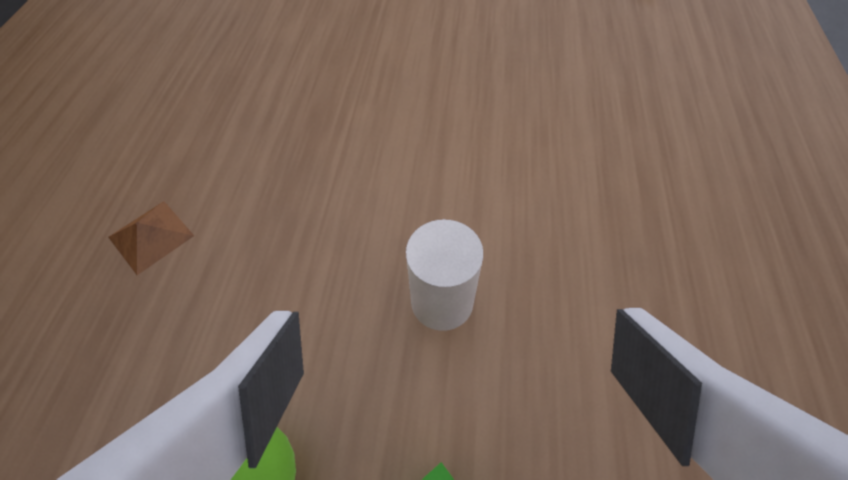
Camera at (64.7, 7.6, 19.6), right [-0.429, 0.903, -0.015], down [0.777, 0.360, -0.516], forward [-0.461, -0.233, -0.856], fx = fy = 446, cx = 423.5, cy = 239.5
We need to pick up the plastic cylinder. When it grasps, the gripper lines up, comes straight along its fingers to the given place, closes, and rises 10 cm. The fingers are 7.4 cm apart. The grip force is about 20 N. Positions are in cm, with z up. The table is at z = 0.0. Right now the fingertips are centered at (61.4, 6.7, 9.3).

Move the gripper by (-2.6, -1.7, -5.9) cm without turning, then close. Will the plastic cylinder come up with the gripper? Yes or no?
No

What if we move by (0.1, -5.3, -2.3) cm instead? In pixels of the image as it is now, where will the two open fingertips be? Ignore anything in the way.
(176, 298) and (414, 296)

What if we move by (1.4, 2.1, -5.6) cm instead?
(374, 464) and (605, 463)

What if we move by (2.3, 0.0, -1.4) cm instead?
(263, 444) and (570, 443)
